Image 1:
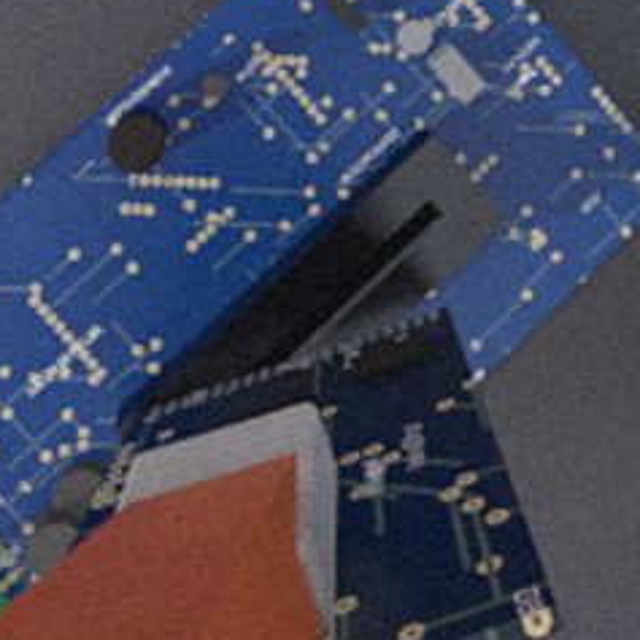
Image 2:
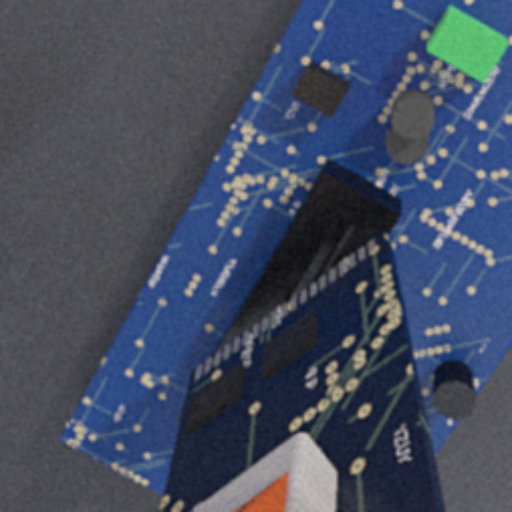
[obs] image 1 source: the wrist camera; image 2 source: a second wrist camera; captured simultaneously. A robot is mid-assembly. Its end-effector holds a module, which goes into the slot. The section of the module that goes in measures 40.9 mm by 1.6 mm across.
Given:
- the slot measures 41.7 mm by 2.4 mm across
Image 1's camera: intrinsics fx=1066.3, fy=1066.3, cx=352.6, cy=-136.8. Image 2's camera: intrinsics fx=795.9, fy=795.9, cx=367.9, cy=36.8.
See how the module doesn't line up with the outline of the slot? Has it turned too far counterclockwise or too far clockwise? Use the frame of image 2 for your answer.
clockwise

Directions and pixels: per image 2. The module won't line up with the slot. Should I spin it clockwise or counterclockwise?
Spin it 23° counterclockwise.

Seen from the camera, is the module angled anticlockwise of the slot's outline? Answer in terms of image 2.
No

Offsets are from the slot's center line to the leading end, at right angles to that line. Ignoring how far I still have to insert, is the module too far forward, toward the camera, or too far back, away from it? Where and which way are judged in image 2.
It's too far forward.

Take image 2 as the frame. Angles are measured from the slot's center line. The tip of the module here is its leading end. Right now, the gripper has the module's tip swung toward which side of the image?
Left
